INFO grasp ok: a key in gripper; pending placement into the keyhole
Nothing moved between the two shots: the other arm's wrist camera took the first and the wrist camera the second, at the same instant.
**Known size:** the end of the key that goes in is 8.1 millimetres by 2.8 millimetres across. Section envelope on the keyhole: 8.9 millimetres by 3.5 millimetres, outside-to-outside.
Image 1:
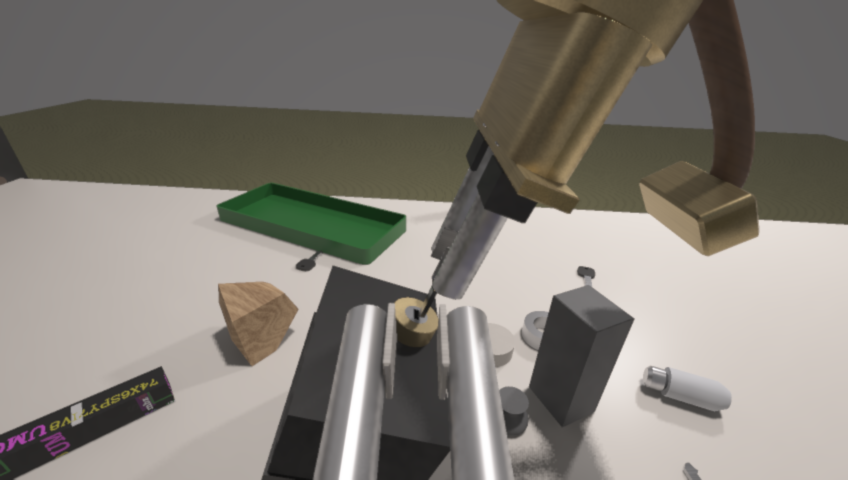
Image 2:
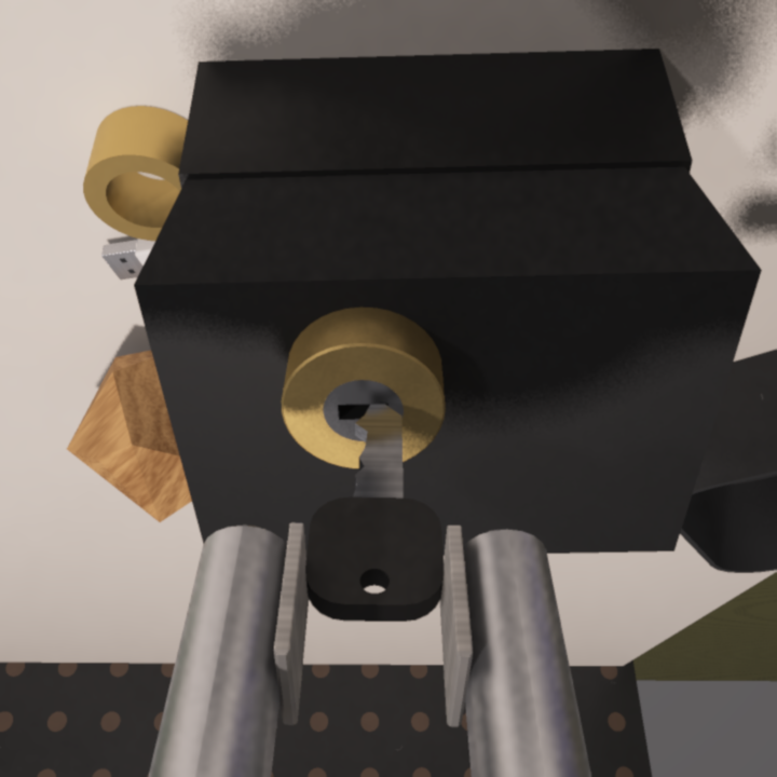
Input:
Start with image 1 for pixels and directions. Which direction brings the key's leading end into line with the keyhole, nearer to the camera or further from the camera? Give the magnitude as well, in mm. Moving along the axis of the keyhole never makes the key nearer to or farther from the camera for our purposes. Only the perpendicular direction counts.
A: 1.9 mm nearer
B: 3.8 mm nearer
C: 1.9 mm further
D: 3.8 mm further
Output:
C
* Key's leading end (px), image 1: [420, 316]
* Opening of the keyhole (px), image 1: [416, 314]
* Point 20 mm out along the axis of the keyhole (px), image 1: [429, 288]
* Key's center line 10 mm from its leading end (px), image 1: [426, 303]
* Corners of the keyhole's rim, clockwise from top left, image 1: [413, 308], [418, 310], [419, 320], [413, 318]
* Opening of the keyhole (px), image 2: [363, 411]
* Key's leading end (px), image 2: [377, 410]
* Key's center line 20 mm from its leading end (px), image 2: [376, 495]
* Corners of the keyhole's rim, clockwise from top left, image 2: [337, 404], [388, 403], [388, 418], [338, 419]
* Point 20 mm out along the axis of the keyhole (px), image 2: [360, 494]
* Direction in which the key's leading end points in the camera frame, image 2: [0.00, -0.64, 0.77]
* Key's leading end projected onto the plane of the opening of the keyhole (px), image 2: [377, 403]
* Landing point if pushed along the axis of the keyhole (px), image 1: [419, 318]
